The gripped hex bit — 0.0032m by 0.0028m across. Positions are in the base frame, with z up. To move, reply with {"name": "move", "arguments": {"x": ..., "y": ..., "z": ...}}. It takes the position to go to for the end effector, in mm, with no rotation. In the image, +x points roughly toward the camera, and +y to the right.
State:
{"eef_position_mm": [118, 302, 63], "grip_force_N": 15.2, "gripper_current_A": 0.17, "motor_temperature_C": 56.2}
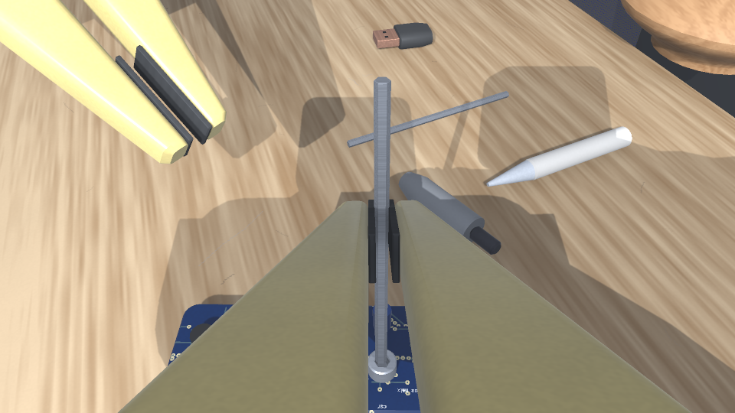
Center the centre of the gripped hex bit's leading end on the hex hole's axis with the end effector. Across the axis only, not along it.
{"name": "move", "arguments": {"x": 118, "y": 302, "z": 63}}
